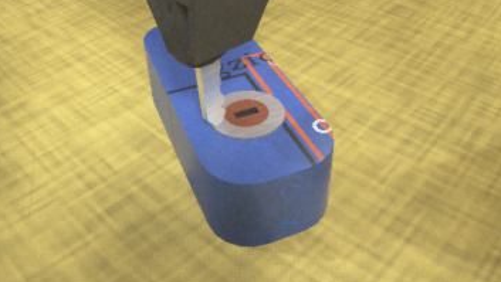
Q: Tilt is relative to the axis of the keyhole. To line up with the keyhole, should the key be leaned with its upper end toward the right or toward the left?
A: Its upper end should be leaned toward the right.

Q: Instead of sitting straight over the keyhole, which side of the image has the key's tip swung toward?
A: Right

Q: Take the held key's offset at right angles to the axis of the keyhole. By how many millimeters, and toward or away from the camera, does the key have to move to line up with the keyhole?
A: 3.6 mm away from the camera.

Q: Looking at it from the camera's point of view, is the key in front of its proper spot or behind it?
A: front

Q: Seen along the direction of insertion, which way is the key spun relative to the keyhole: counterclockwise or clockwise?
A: It's spun counterclockwise.

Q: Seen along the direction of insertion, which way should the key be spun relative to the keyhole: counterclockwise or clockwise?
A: It should be spun clockwise.

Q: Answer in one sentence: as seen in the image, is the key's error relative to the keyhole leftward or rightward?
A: Its error is leftward.

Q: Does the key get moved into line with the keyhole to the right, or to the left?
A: right

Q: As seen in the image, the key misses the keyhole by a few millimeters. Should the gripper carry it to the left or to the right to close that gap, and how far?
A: To the right, 8.3 mm
